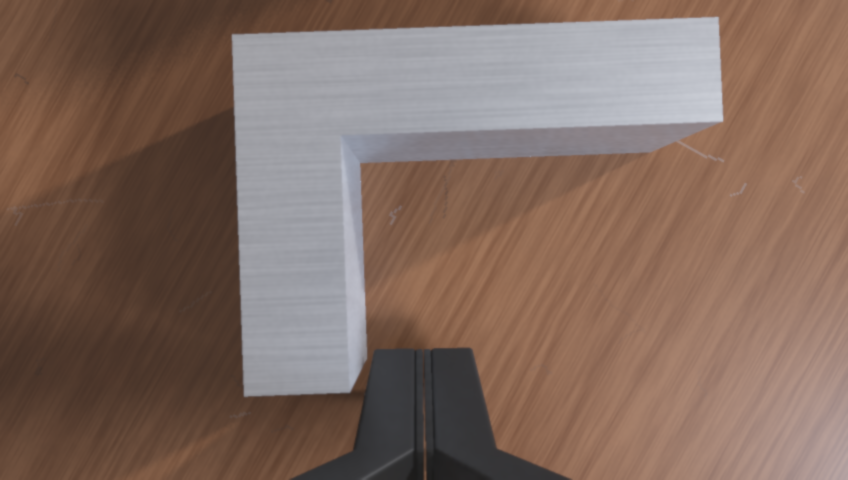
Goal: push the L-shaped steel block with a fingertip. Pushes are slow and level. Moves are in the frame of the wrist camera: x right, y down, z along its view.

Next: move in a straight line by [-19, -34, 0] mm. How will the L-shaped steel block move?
It slides, and turns clockwise by about 35° (seen from above).
